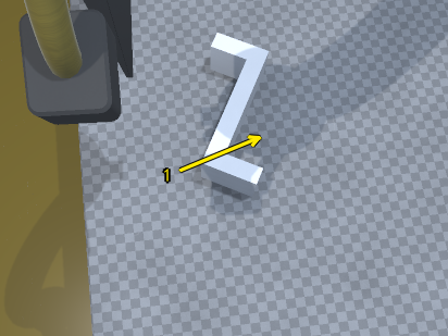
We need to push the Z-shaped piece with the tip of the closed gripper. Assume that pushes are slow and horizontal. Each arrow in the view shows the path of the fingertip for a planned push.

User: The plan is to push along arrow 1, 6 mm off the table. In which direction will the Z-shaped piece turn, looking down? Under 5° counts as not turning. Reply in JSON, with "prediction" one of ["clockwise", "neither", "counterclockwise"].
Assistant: {"prediction": "counterclockwise"}
